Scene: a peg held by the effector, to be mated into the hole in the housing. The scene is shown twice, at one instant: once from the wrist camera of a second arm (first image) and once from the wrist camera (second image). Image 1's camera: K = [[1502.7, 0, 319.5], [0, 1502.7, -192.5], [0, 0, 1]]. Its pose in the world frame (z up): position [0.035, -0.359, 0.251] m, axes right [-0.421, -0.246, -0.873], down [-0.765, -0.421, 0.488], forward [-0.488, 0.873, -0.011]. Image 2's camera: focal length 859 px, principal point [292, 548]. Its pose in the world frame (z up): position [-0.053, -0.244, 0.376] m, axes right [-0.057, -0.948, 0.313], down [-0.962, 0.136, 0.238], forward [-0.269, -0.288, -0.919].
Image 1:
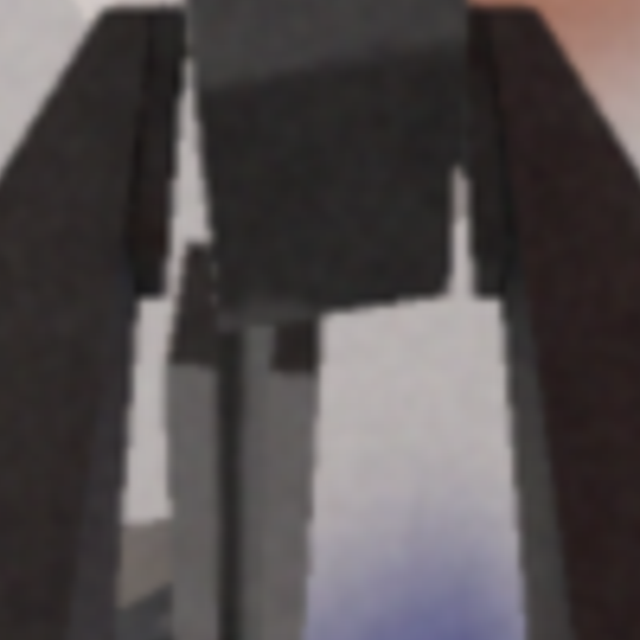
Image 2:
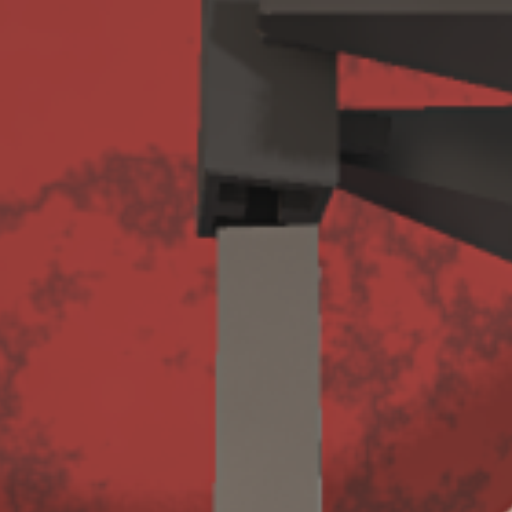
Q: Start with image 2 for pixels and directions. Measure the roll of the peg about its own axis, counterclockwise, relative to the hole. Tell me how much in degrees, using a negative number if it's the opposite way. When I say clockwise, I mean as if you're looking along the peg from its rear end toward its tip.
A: 13
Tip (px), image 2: [271, 251]
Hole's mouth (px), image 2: [262, 213]
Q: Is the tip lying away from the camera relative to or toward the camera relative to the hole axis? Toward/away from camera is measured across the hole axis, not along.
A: Toward
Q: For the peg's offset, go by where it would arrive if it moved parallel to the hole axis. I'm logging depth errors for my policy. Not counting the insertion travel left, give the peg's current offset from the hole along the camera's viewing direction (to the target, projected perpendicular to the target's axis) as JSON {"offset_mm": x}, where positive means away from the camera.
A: {"offset_mm": -5}
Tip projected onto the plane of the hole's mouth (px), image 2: [272, 190]
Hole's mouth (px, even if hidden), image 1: [317, 223]
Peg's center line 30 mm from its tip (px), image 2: [271, 493]
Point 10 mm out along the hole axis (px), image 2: [261, 287]
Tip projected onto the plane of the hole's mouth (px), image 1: [243, 238]
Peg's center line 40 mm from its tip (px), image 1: [245, 575]
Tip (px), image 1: [248, 305]
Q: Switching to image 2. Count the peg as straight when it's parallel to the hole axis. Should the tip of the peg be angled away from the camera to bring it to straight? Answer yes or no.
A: no
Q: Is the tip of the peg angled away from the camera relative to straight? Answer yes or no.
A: yes
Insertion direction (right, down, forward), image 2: [0.01, -0.99, 0.15]
